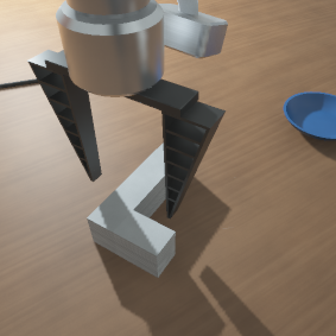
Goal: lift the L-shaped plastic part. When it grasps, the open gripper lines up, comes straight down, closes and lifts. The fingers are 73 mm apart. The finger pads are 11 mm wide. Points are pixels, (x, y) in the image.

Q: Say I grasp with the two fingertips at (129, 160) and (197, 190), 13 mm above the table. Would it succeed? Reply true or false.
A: true
